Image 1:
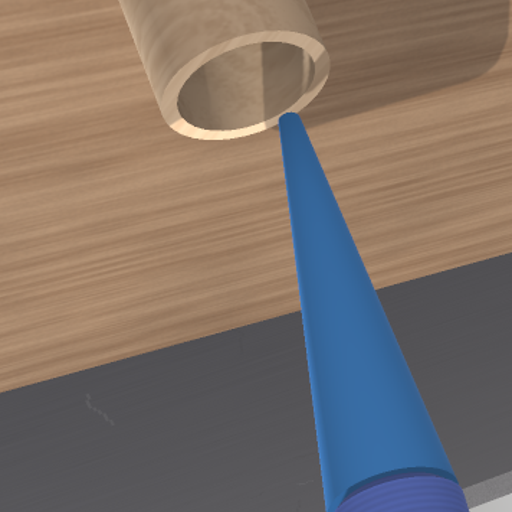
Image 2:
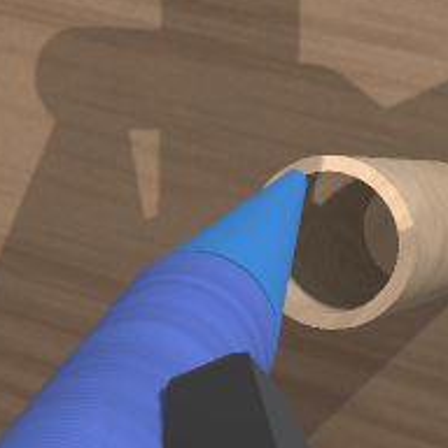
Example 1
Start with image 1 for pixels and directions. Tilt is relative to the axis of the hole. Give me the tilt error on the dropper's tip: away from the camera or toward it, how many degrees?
Away from the camera, 14°
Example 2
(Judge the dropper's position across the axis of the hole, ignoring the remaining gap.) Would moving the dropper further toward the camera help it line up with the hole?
Yes
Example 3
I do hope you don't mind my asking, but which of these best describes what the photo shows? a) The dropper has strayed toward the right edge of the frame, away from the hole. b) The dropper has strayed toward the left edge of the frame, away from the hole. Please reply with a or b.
a
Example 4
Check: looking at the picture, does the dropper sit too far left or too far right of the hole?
Too far right
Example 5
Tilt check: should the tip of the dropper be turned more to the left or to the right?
left
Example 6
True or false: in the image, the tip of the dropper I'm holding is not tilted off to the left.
True
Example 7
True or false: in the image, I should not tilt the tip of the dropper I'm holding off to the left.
False
